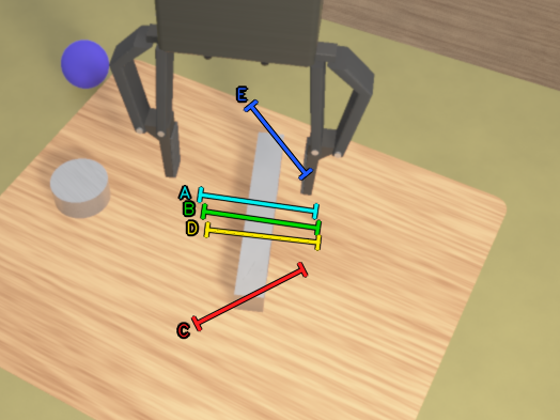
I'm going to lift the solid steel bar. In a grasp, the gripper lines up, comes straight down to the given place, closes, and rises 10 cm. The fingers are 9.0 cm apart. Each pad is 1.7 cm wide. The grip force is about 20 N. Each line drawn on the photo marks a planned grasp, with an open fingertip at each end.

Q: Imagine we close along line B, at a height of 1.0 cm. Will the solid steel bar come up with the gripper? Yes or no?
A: Yes
